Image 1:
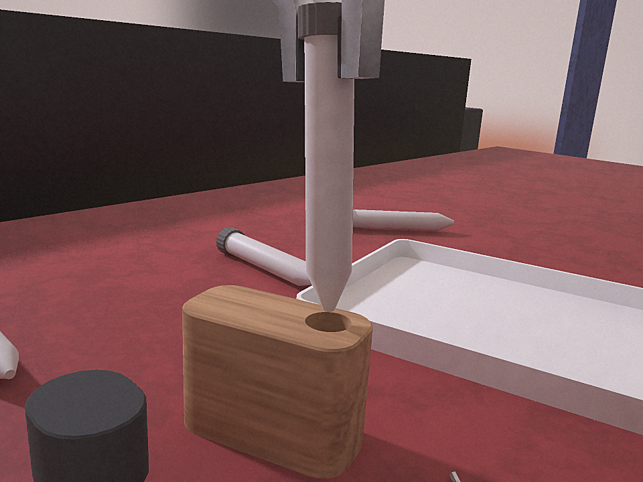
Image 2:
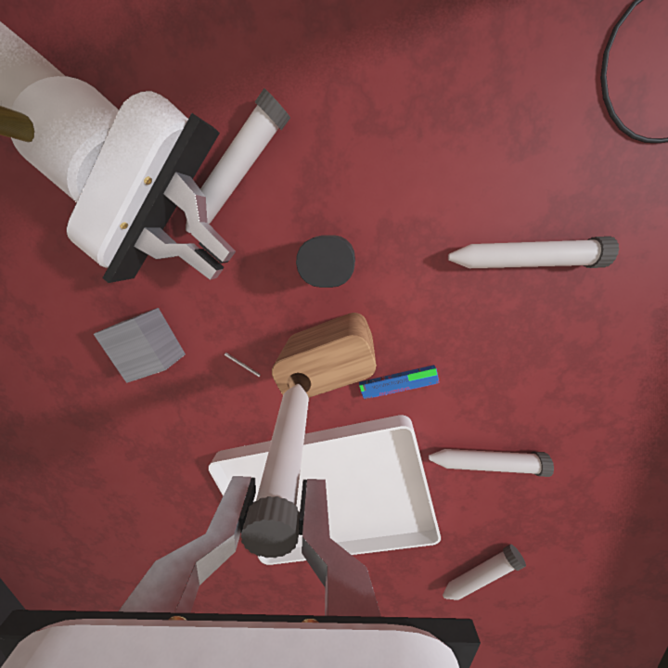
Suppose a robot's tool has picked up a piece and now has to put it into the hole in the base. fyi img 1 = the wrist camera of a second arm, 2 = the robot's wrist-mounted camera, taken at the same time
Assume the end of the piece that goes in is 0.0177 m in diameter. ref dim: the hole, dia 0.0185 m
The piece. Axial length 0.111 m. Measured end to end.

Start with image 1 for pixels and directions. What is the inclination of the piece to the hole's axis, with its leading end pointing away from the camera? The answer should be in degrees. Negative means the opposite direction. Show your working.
If it were straight, the piece would be seen about 66° from end-on
It's seen about 70° from end-on
Its tail end leans 70 - 66 = 4° away from the camera, so its leading end points towards the camera
Answer: -4
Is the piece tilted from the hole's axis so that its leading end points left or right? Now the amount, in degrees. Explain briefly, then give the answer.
Leading end at (328, 310)
50 mm back along its center line: (329, 182)
If it were straight, that would be at (336, 184)
The difference has a component of 7.8 px left
At about 2.71 px/mm, that's 7.8 / 2.71 = 2.9 mm
Its tail end leans asin(2.9 / 50) = 3° that way, so its leading end points right
Answer: right, 3°
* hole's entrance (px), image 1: (328, 321)
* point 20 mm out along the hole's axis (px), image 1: (331, 274)
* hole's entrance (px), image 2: (299, 383)
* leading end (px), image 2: (297, 386)
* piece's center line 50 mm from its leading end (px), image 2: (289, 432)
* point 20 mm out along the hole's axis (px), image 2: (293, 398)
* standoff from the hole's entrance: 5.0 mm
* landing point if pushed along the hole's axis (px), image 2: (299, 383)
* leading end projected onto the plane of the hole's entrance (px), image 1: (328, 321)
